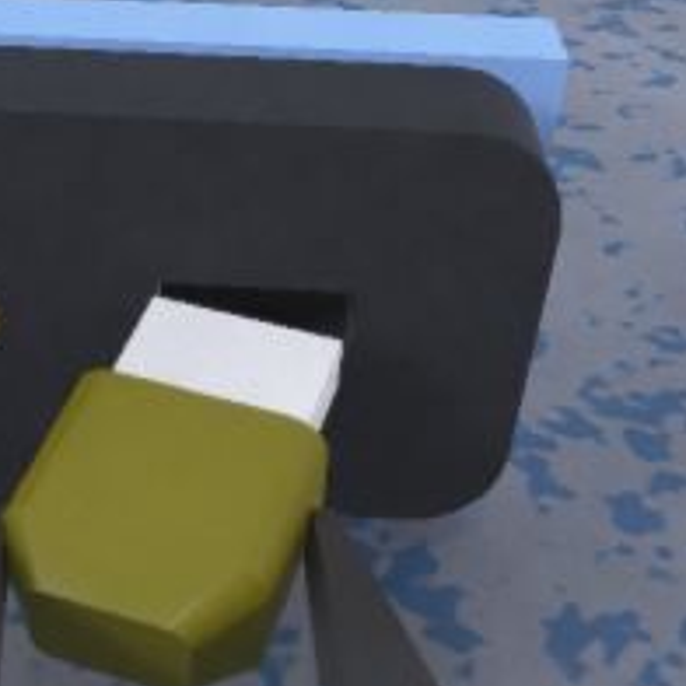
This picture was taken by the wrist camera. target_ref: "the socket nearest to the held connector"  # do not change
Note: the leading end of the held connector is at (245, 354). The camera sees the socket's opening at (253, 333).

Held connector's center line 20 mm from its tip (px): (177, 497)
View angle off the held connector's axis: 46°
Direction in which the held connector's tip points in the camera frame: [0.37, -0.69, 0.62]
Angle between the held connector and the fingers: 25°
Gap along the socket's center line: 3.1 mm
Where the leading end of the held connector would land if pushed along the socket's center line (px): (245, 337)
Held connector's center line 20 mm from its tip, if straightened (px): (244, 480)

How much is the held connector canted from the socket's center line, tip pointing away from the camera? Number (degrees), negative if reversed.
-9

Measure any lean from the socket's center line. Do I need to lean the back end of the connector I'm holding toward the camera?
Yes.

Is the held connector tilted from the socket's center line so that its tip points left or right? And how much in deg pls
18° right

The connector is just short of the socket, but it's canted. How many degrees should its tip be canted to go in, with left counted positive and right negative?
+18°

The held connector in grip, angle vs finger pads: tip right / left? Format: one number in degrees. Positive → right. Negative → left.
21
